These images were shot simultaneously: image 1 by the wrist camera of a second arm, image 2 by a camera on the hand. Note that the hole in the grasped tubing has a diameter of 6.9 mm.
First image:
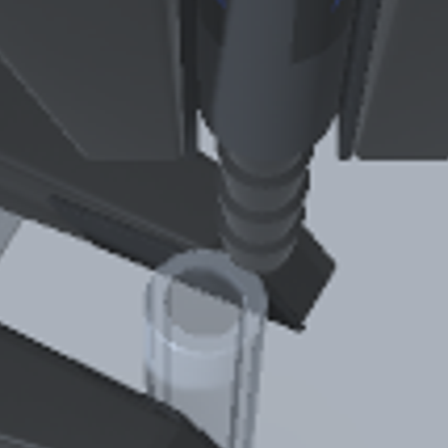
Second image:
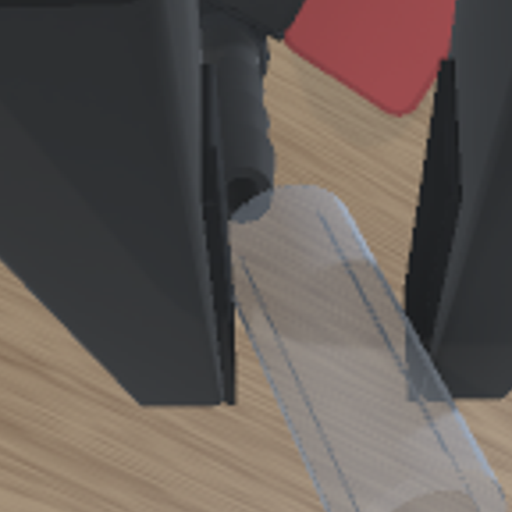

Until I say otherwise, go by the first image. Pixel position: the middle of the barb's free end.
[258, 241]
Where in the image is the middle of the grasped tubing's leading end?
[205, 300]
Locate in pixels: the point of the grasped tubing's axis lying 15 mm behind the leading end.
[202, 386]
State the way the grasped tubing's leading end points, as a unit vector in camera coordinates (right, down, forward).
[0.01, -0.45, -0.89]
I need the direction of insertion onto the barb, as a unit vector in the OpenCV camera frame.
[-0.02, -0.24, -0.97]
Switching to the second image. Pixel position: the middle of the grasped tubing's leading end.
[284, 244]
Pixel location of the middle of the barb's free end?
[242, 195]
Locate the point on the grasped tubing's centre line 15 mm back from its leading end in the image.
[349, 373]
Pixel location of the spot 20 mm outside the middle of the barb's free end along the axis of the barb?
[260, 334]
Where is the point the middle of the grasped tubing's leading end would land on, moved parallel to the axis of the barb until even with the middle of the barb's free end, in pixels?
[269, 155]
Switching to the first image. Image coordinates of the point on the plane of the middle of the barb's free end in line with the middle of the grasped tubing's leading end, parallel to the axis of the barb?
[204, 244]
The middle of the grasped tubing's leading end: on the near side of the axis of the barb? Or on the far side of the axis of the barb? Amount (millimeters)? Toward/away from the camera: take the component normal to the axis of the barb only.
0.4 mm to the near side
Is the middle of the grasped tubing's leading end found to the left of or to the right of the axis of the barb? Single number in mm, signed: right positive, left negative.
-4.1
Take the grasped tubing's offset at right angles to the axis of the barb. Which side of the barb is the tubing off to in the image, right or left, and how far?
Left, 4.1 mm
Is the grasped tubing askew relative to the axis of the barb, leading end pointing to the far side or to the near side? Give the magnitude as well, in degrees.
13° to the far side
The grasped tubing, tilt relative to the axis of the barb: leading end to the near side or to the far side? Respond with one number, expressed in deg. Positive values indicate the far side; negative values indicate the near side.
13
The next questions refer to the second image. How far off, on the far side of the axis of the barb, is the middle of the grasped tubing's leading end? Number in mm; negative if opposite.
-3.1
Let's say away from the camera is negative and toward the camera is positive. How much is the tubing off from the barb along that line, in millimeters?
+3.1 mm
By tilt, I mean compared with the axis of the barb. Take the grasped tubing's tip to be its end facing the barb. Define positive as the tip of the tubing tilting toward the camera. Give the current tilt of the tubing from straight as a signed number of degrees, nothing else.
7
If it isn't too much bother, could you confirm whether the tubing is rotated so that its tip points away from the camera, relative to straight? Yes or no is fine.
No
